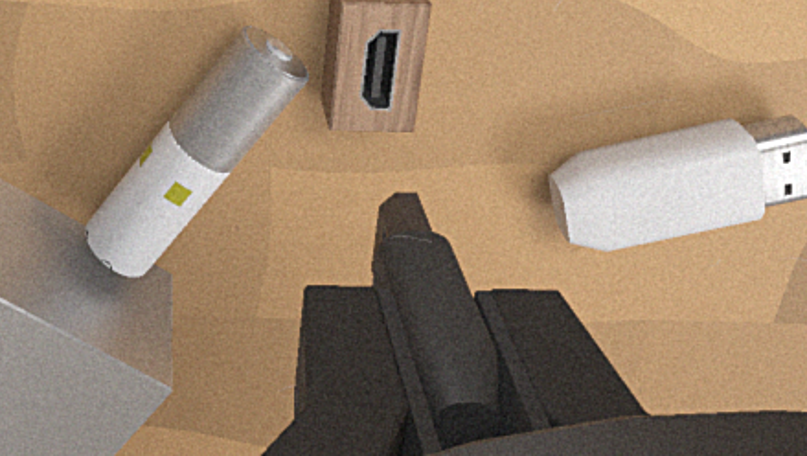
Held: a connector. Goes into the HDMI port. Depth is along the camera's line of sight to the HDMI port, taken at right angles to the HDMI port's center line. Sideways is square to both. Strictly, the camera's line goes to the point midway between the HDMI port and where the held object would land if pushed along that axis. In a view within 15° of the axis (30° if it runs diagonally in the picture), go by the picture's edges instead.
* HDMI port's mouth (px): [379, 70]
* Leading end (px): [392, 236]
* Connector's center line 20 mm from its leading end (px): [431, 352]
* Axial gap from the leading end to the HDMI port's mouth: 42.9 mm
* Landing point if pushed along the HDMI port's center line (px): [341, 78]
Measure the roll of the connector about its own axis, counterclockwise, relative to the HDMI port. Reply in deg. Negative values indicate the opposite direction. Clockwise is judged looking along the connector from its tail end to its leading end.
0
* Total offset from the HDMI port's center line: 6.4 mm
